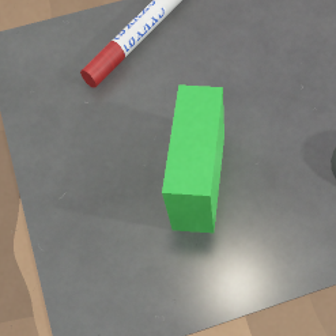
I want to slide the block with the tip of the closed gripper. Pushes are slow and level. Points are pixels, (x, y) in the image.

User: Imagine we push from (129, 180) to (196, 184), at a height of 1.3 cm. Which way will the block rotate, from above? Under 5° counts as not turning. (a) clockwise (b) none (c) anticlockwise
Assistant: c
